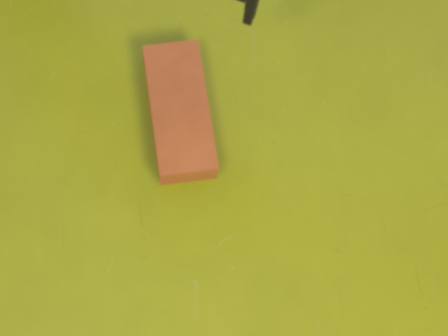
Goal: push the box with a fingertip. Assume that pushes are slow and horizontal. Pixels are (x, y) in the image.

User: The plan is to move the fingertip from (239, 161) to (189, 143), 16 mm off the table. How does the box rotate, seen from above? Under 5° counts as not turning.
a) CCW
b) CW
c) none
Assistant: b
